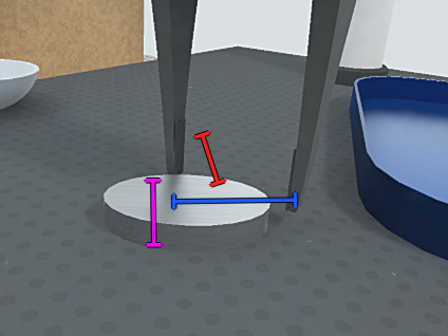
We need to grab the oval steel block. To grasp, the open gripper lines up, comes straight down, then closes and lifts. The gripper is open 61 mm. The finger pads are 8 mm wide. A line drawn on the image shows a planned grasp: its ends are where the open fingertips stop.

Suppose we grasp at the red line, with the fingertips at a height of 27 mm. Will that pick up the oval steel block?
No.
